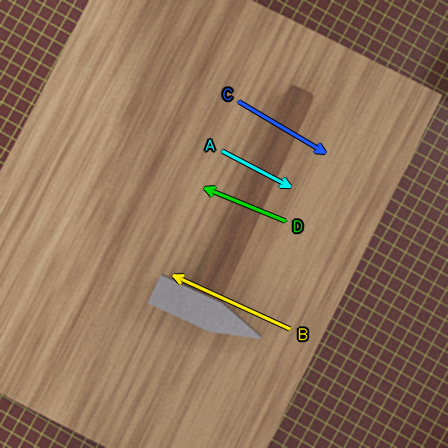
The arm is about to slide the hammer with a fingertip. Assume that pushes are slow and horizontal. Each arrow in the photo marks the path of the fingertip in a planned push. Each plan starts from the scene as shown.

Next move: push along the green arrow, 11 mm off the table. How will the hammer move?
It slides, and turns counterclockwise by about 35° (seen from above).

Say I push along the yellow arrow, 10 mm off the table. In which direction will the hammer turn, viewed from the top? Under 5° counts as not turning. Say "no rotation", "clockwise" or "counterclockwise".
counterclockwise
